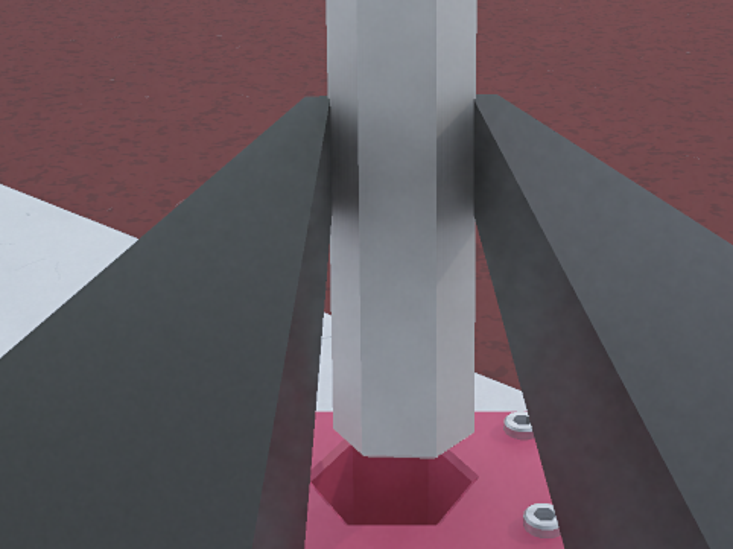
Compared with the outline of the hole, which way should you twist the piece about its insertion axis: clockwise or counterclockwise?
Twist it counterclockwise.

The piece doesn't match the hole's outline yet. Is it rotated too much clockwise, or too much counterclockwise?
It's rotated too much clockwise.

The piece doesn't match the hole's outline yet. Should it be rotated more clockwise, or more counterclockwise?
It should be rotated more counterclockwise.

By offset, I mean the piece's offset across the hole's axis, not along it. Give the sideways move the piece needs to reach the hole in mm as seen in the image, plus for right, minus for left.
-2 mm

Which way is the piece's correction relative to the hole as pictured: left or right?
Left

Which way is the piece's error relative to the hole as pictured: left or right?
Right

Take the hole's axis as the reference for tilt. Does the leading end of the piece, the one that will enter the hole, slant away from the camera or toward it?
toward
